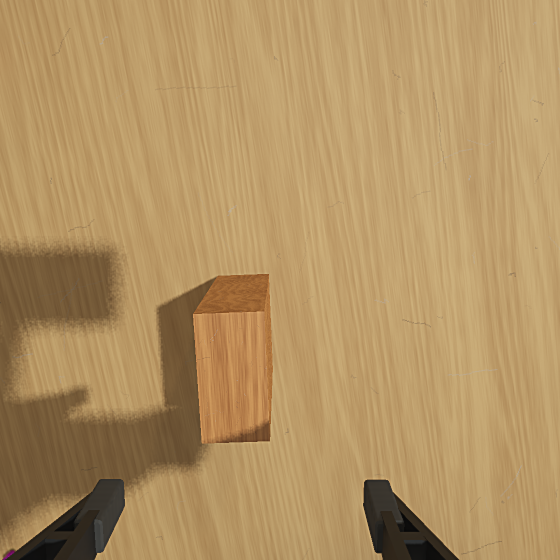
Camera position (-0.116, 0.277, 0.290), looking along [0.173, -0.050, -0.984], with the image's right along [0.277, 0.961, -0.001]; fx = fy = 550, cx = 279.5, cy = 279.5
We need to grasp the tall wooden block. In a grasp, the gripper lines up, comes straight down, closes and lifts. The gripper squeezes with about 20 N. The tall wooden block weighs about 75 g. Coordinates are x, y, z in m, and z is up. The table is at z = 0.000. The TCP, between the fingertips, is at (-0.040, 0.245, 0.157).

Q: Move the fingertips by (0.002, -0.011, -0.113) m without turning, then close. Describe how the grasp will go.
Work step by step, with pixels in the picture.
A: Open fingertips: (171, 367) and (306, 368)
Their height above the table: 0.044 m
Way in: clear.
The fingers overlap it by 0.041 m from their tips.
Width at the pads: 0.027 m
Once gripped, the pads press on it head-on.
Weight: about 75 g
Center of mass: (240, 346), 0.010 m horizontally from the middle of where it's gripped
The pads can hold that.
Answer: It's held firmly, and lifts cleanly.
